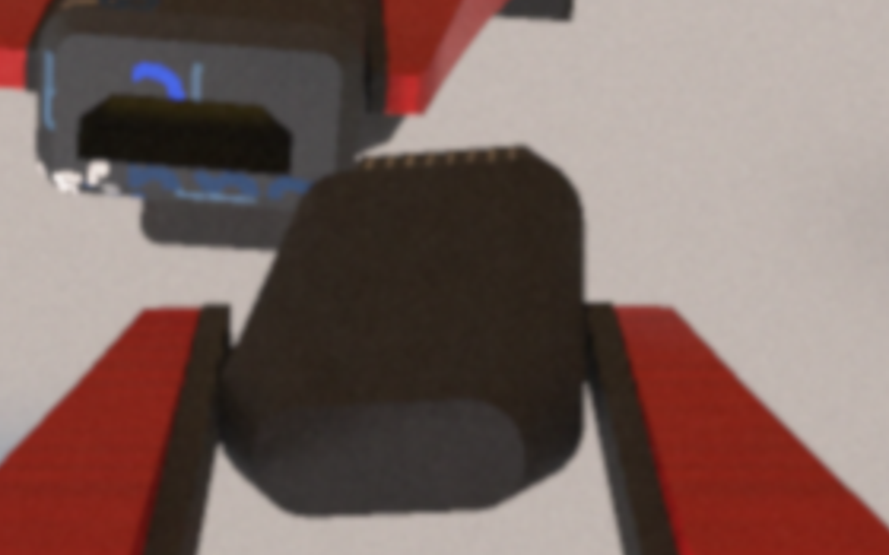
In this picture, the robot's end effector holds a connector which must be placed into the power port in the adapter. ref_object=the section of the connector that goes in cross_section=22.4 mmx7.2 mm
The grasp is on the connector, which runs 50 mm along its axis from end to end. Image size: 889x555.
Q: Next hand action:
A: Swing the connector's back end 7° to the right, pivoting on its tip. Roll it 11° clockwise, as seen from its back end. Move the connector 2.7 cm to the left and 0.6 cm further from the camera. Then push it straight in.
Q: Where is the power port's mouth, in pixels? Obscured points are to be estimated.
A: [185, 133]
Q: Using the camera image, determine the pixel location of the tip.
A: [447, 185]
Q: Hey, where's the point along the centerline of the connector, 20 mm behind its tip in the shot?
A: [428, 272]
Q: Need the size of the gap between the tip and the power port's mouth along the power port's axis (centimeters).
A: 1.9
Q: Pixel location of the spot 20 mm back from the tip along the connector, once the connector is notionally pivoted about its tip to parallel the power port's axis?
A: [454, 282]
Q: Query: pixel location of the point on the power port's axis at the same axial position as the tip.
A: [161, 207]
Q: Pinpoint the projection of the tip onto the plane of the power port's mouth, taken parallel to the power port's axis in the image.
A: [442, 113]
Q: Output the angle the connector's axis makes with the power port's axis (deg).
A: 7
